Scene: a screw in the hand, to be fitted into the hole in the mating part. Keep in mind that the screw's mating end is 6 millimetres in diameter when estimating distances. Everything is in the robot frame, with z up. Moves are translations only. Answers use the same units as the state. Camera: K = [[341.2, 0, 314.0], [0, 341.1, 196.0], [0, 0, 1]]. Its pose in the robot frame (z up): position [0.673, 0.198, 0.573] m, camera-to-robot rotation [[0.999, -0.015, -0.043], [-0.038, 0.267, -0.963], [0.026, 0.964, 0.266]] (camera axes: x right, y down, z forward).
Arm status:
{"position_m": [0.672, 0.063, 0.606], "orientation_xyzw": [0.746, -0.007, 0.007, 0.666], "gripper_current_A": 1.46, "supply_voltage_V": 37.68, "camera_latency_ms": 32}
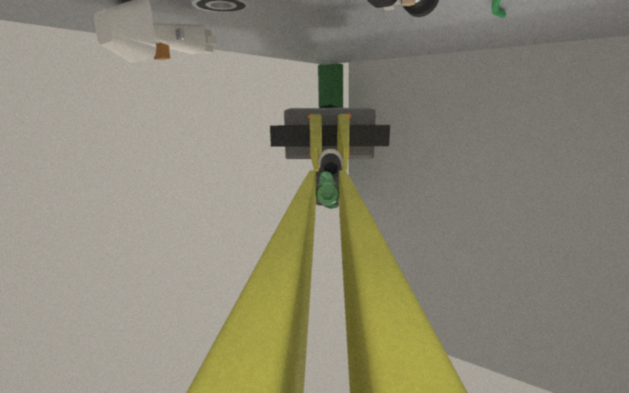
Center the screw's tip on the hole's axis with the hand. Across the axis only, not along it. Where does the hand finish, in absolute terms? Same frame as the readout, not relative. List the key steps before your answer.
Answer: Now at [0.672, 0.063, 0.606]
Move by [0.003, 0.000, 0.001]
x: 0.672 + 0.003 = 0.675
y: 0.063 + 0.000 = 0.063
z: 0.606 + 0.001 = 0.607
Answer: [0.675, 0.063, 0.607]
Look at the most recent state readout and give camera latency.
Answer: 32 ms
